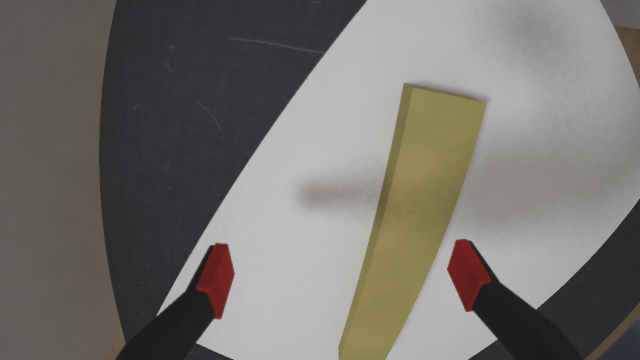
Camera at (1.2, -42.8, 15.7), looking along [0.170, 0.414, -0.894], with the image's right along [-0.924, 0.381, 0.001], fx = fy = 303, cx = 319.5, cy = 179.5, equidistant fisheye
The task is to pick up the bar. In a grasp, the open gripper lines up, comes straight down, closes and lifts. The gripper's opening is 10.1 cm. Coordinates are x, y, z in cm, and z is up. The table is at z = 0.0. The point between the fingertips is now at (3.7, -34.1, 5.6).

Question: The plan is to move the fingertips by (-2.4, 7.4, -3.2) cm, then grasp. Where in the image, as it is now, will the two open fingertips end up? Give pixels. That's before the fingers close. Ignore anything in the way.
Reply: (336, 296) and (478, 285)

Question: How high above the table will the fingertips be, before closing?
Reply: 2.5 cm

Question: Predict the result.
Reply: The fingers miss it, and close on air.

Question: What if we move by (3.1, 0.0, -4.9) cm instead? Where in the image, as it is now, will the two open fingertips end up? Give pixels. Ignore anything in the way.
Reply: (210, 218) and (374, 219)

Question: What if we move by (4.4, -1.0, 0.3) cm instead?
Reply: (151, 267) and (357, 275)

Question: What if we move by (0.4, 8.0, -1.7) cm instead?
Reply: (299, 328) and (449, 319)

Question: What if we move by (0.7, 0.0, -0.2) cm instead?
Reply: (221, 259) and (436, 257)

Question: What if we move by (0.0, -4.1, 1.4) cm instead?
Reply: (166, 203) and (449, 201)

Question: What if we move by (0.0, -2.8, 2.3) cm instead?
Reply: (177, 244) and (462, 242)

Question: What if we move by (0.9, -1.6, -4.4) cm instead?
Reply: (223, 190) and (403, 189)
